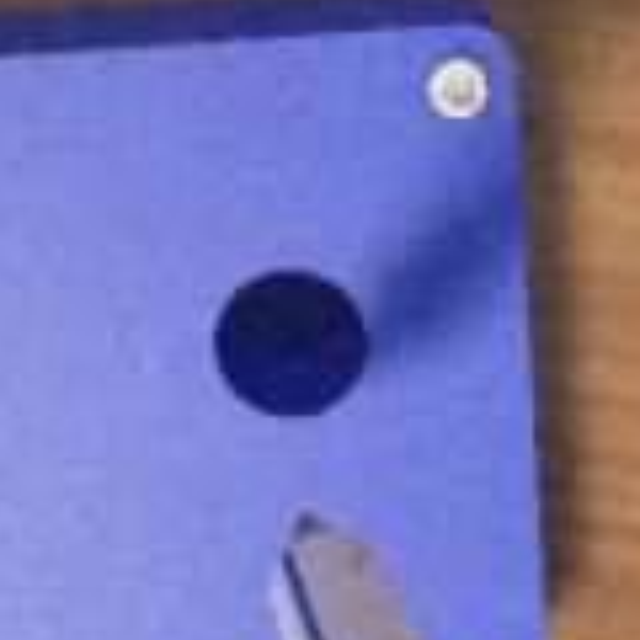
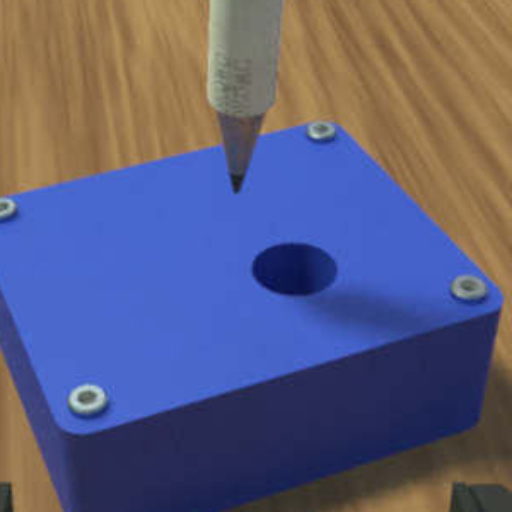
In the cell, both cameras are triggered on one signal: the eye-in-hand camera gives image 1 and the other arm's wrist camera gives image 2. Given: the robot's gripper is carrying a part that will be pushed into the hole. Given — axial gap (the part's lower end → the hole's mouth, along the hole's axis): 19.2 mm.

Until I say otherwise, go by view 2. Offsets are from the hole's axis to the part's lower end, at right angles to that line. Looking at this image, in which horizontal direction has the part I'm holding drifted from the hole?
To the left.
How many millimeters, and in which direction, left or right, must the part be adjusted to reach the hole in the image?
10 mm, right
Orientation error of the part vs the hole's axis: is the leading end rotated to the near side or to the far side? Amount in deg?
6° to the far side
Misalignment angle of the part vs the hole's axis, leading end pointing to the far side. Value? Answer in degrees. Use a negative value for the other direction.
6
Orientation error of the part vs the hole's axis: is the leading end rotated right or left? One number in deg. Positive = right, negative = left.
-3
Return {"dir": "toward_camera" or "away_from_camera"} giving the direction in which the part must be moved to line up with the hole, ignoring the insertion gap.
{"dir": "away_from_camera"}
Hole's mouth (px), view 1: [291, 344]
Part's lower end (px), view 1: [303, 517]
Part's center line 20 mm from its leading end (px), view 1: [332, 593]
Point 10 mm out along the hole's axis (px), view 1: [292, 374]
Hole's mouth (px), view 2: [294, 268]
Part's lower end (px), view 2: [236, 191]
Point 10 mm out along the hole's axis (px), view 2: [296, 222]
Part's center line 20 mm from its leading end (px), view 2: [242, 87]
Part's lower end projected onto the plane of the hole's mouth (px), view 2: [236, 284]
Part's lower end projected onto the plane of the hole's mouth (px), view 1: [299, 452]
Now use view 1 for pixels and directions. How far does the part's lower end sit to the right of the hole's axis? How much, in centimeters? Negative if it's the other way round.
0.0
